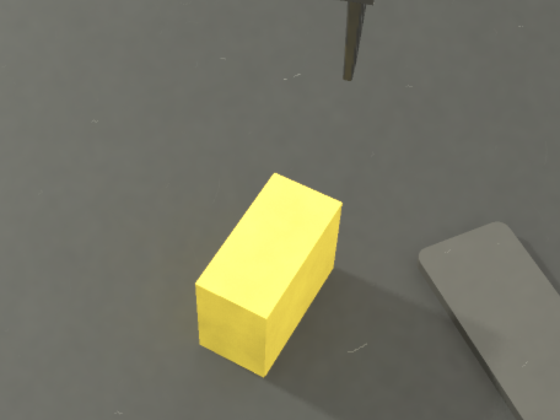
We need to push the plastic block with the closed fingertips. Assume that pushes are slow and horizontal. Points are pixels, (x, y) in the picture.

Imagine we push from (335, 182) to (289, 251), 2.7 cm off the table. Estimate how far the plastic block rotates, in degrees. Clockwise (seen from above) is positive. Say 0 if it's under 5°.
0
